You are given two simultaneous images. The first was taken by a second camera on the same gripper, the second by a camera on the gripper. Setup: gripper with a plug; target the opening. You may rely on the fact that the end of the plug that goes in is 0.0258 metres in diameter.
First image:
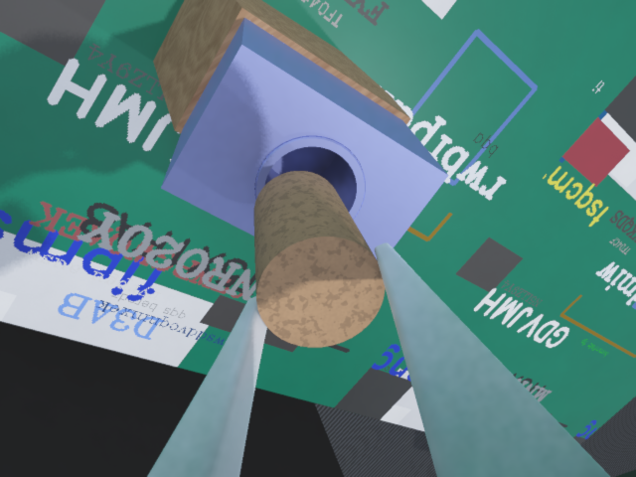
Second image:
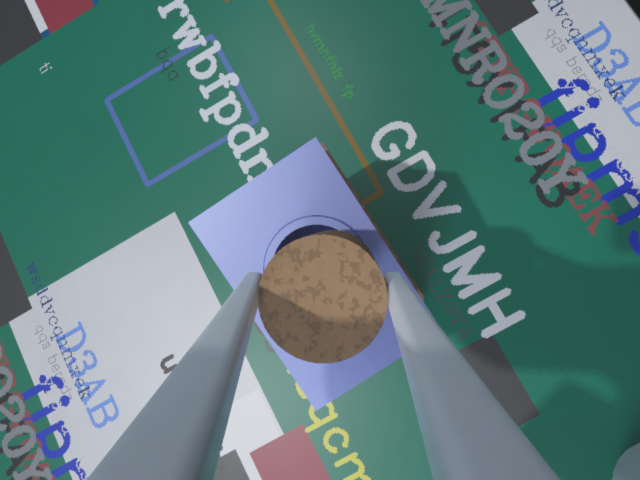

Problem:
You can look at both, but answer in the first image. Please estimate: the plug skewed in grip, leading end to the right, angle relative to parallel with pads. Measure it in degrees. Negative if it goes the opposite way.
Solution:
-4
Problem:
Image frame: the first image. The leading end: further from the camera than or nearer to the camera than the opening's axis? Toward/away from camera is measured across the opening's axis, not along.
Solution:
further
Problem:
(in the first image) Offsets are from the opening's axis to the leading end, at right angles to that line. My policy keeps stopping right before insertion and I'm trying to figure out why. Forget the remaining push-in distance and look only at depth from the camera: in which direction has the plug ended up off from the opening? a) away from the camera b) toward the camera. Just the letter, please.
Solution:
a
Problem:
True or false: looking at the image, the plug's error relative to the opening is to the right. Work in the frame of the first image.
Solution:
False
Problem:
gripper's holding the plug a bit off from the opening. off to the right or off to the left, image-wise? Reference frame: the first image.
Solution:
to the left
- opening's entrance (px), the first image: (310, 191)
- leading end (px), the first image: (297, 211)
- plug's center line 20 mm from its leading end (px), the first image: (307, 245)
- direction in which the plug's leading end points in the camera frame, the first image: [-0.15, -0.45, 0.88]
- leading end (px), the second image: (333, 272)
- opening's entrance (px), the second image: (316, 269)
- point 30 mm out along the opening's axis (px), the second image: (312, 286)
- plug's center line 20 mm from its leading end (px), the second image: (328, 283)
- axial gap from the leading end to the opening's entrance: 8.8 mm
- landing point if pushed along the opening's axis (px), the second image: (333, 268)
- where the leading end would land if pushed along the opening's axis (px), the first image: (295, 199)
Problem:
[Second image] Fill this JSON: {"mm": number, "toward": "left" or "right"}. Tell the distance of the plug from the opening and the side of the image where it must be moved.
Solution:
{"mm": 5.0, "toward": "left"}
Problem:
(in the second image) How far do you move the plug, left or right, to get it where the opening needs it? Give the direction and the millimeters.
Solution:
5.0 mm left
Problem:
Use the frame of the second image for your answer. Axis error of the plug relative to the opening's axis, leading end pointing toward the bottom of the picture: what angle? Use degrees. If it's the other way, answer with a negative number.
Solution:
+1
